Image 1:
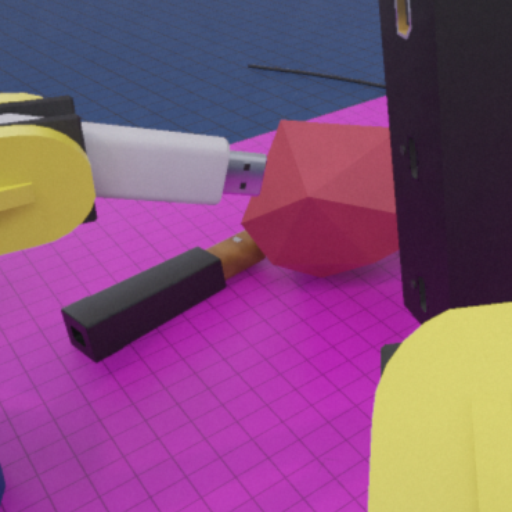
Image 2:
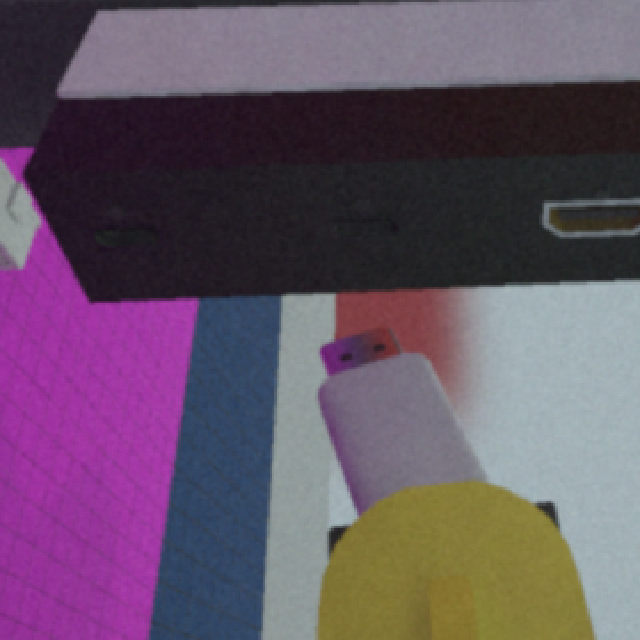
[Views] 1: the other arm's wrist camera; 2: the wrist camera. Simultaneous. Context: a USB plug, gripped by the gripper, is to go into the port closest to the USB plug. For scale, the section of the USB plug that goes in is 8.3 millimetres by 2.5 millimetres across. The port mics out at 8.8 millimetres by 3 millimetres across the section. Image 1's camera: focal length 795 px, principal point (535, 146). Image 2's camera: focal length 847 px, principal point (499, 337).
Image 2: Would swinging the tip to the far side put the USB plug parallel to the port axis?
No
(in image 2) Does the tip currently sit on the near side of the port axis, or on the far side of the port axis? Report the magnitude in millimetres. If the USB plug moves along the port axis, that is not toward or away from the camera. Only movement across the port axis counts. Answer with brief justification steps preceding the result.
Image 2: tip at (356, 341), port at (366, 227)
Image 1: tip at (262, 175), port at (413, 158)
Let g be the gap along the axis, d the offset away from image 2's camera, and s the offset to the right in image 2
s ≈ -0.2 mm
In image 2 it looks 12.5 mm out along the axis: 0.66 g + 0.75 d = 12.5
In image 1 it looks 27.3 mm out along the axis: 0.93 g - 0.29 d - 0.23 s = 27.3
Solving: g = 27.1 mm, d = -7.2 mm
Answer: Near side, 7.2 mm
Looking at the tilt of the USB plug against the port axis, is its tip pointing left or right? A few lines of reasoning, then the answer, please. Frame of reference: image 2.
Tip at (356, 341)
20 mm back along its center line: (413, 475)
If it were straight, that would be at (344, 501)
The difference has a component of 66.3 px right
At about 10.78 px/mm, that's 66.3 / 10.78 = 6.2 mm
Its rear end leans asin(6.2 / 20) = 18° that way, so its tip points left
Answer: Left
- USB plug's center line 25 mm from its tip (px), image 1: (109, 161)
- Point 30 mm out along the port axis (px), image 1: (258, 200)
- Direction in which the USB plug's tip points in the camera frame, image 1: [0.83, 0.11, 0.54]
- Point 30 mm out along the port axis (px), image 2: (353, 402)
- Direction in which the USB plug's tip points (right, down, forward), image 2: [-0.38, -0.62, 0.68]
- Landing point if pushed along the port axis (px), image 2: (367, 186)
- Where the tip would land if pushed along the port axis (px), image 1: (397, 140)
